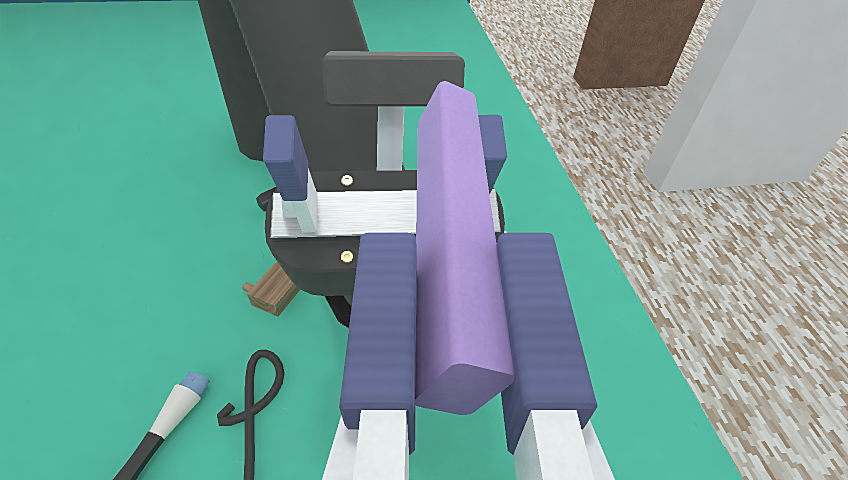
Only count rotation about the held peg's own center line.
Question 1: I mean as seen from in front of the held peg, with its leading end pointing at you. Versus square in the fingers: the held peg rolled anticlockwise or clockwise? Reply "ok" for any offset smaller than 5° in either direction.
Anticlockwise
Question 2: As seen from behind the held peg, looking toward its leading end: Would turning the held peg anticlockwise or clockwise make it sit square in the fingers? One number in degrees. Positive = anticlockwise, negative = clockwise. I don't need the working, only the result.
25
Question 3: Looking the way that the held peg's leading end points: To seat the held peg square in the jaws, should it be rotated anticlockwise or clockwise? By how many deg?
Anticlockwise, 25°
